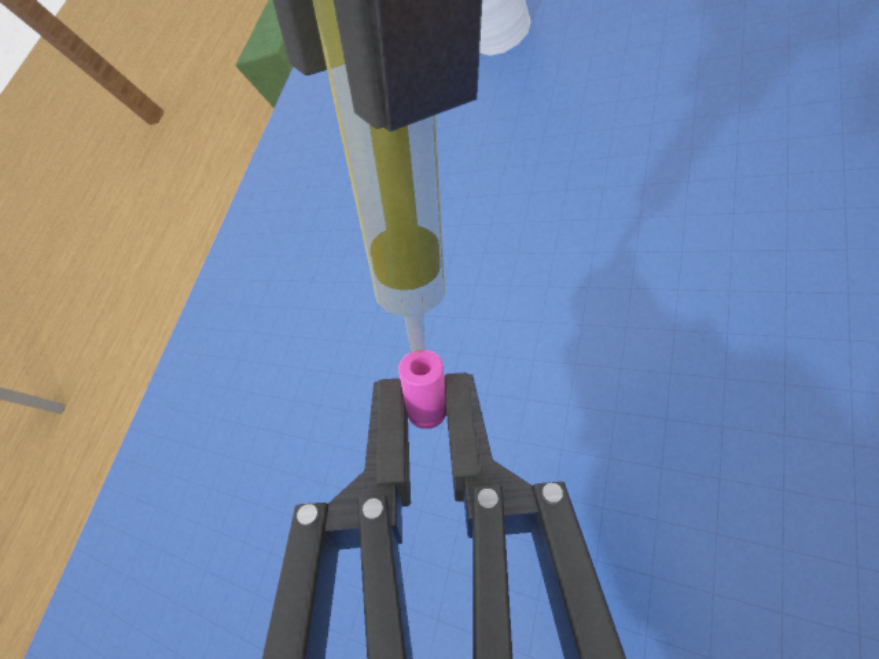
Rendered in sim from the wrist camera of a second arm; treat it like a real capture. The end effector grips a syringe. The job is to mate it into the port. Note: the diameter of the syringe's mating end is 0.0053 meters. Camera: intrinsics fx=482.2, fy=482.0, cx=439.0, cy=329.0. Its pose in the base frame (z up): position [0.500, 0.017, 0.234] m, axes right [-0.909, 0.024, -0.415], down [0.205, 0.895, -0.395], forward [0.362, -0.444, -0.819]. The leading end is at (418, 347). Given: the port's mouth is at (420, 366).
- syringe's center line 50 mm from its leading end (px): (396, 187)
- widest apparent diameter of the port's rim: 22 px
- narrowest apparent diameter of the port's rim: 18 px
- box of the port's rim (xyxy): [409, 357, 431, 375]
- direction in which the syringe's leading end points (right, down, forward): [0.05, 0.65, 0.76]
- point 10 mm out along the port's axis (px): (417, 342)
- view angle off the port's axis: 37°
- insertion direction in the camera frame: [0.05, 0.65, 0.76]
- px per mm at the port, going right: 3.8
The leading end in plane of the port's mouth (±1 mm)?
yes
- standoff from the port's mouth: 0.2 mm
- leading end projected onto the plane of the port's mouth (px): (418, 347)
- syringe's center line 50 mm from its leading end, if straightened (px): (396, 188)
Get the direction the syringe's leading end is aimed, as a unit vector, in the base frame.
[0.36, 0.25, -0.90]
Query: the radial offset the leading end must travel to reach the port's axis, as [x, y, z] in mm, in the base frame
[-1.4, 6.2, 1.2]
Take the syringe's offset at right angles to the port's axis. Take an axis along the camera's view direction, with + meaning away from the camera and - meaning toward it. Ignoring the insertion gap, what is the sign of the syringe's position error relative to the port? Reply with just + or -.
+
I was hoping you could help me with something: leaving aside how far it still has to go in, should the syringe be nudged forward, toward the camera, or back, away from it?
forward
